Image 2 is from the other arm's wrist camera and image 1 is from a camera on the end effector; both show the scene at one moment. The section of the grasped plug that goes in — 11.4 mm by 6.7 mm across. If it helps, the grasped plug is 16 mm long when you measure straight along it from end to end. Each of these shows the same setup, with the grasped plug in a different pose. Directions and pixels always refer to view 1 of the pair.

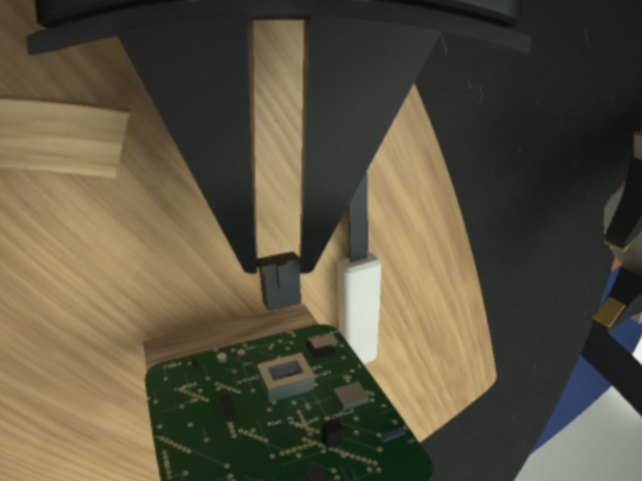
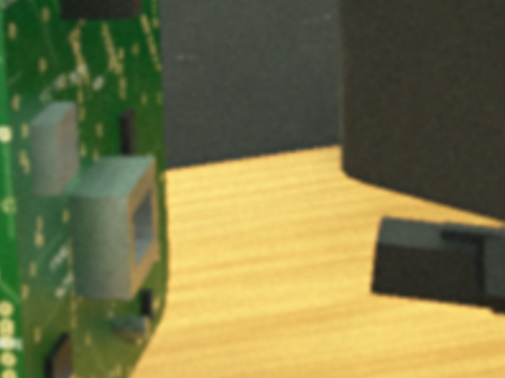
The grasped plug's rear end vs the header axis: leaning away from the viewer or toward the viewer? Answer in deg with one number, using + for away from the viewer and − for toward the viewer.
6
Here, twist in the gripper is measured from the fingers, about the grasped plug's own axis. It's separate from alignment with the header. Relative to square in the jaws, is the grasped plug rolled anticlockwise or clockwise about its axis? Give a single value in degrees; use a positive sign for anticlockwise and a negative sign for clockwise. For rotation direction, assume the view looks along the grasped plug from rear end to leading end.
18
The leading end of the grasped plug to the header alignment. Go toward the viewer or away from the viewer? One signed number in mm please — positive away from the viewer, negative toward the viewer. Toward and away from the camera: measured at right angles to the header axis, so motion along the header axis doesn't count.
-2.7
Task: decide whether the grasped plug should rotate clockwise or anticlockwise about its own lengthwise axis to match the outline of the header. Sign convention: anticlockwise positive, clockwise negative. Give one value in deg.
1
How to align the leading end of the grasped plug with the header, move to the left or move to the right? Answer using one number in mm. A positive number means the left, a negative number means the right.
-0.8
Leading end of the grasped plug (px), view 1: (282, 303)
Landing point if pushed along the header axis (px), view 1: (283, 365)

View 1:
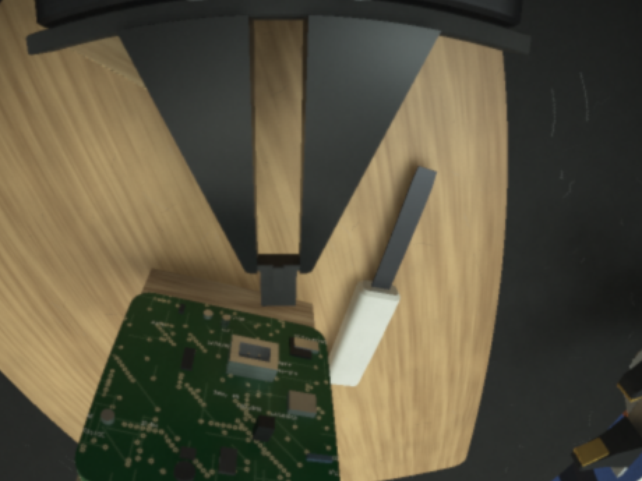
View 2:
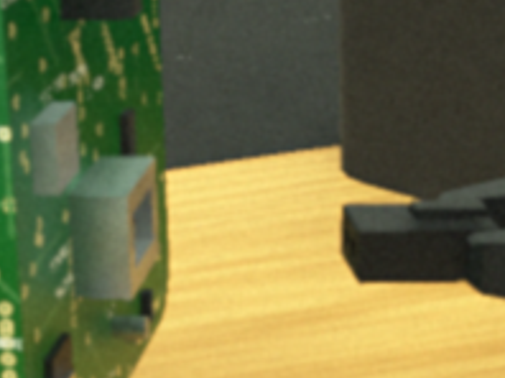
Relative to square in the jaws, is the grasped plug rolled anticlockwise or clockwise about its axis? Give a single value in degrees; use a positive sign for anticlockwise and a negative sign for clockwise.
0
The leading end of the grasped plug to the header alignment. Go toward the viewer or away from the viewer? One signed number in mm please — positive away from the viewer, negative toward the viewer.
-1.3
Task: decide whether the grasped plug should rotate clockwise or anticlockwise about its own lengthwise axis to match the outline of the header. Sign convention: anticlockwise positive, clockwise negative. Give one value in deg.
0
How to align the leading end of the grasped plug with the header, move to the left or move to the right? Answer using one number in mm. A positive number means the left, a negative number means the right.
1.5
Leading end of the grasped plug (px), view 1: (278, 300)
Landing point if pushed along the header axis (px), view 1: (259, 351)

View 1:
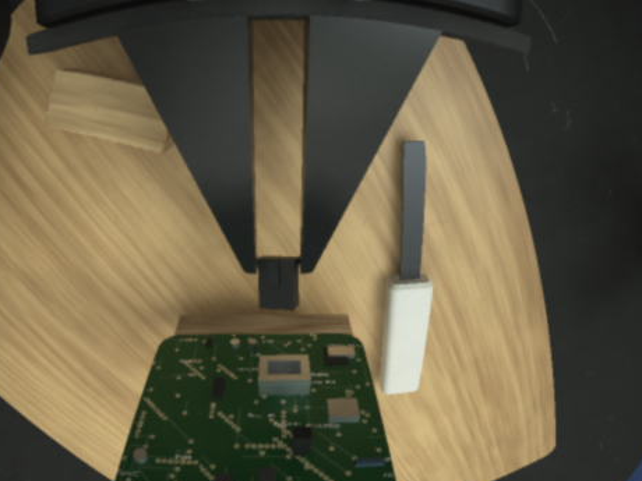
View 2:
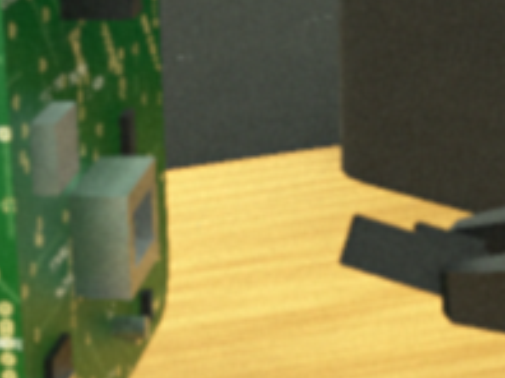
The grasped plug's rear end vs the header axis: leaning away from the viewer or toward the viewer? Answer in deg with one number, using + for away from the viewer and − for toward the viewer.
18
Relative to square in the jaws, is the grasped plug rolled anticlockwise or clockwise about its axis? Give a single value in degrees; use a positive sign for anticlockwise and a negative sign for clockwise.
-19
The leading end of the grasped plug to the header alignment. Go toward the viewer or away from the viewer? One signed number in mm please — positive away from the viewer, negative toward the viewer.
-1.4
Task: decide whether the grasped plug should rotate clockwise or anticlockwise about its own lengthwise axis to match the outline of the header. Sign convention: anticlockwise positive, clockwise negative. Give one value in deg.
19
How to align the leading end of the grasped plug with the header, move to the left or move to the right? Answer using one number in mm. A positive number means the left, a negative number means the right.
-1.6
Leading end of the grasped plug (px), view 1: (279, 307)
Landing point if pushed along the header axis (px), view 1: (279, 364)

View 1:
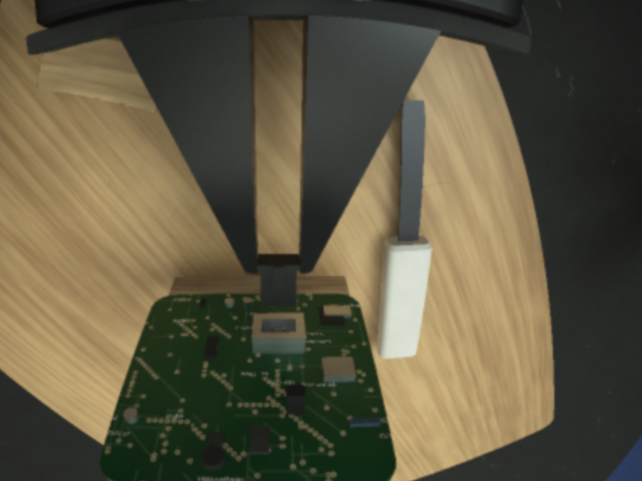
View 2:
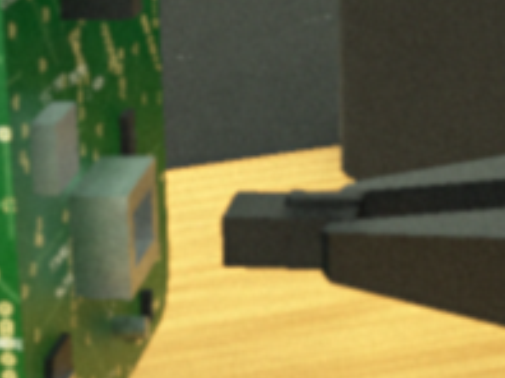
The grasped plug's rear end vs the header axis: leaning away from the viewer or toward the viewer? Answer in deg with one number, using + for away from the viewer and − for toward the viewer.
0
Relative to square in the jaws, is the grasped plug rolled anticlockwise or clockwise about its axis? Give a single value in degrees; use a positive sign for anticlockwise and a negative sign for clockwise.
0
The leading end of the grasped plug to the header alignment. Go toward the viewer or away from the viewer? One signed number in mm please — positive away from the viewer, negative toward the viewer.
0.0
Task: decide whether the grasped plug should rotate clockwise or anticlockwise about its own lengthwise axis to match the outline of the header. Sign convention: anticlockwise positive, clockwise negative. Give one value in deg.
0
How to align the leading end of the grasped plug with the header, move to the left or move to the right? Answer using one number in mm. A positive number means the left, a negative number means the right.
0.0
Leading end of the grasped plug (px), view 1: (278, 300)
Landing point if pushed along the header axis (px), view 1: (278, 325)

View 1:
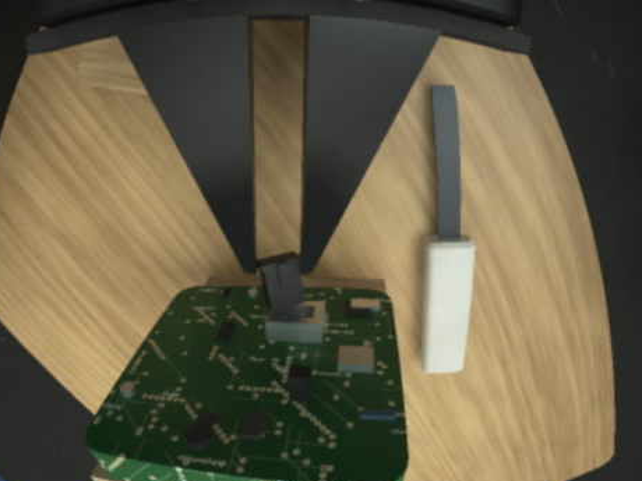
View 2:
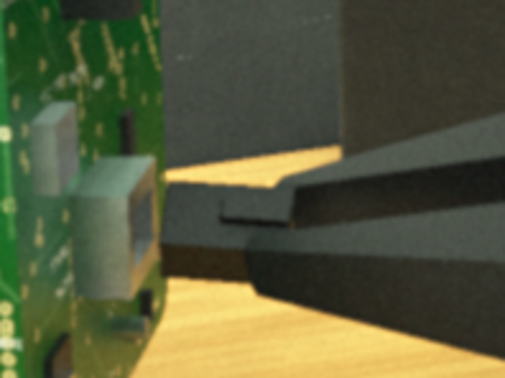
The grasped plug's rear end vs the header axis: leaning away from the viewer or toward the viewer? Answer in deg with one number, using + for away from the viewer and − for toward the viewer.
6
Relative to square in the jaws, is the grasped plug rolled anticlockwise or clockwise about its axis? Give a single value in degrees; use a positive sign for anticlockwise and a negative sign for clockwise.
18
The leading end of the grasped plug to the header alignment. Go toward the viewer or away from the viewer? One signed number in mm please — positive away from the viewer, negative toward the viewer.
-1.9
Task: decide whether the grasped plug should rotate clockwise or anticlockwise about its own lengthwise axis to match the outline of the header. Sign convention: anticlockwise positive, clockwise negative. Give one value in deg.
-28
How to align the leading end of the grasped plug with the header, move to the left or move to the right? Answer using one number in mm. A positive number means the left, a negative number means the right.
-3.4
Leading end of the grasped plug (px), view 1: (285, 304)
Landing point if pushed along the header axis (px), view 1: (285, 308)

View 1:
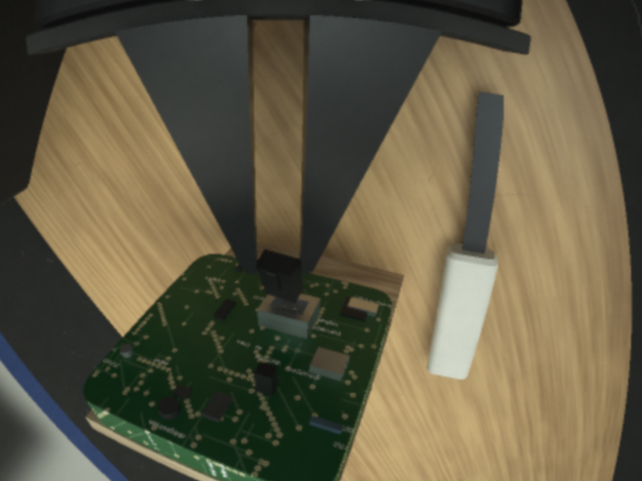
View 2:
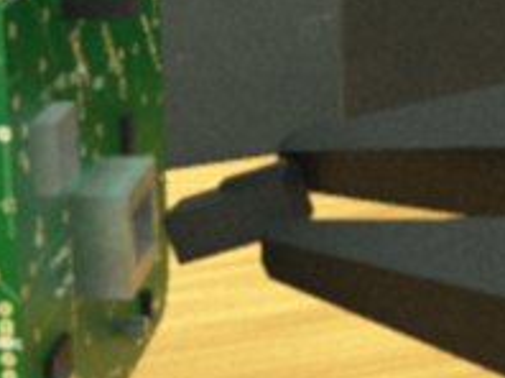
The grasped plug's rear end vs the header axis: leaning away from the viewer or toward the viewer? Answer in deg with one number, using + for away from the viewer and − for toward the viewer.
-17
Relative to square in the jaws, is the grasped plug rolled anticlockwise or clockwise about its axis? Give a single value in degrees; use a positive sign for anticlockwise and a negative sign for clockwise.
-26
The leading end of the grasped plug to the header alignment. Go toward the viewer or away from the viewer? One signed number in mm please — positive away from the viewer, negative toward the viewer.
-2.1
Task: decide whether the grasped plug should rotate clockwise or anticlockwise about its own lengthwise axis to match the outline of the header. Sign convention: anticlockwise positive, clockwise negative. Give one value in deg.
5
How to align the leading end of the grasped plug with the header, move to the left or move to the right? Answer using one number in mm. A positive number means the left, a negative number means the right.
-1.5
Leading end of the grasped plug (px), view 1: (284, 291)
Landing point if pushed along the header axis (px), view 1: (284, 300)
